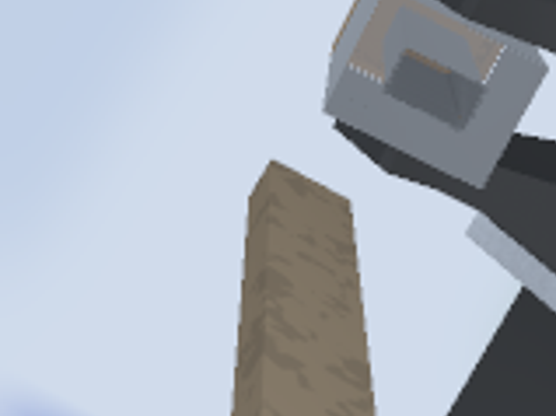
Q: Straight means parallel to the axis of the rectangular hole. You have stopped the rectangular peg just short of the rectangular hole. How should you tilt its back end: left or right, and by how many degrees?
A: Left, 3°
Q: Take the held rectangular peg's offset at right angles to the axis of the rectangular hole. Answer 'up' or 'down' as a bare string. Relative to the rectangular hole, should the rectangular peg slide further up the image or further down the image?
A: up
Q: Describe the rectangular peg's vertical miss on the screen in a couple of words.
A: Too far down
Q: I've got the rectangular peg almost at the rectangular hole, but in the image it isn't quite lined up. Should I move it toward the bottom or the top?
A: top
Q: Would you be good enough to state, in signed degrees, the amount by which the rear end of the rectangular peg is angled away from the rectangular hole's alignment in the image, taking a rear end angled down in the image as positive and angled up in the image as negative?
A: +4°
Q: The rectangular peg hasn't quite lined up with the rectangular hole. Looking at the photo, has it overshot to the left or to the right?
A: It has overshot to the left.
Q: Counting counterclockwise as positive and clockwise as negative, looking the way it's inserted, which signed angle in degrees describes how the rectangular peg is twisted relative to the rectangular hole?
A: -4°
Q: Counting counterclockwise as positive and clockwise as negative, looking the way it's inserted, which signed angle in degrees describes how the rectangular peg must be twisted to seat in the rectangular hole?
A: 4°
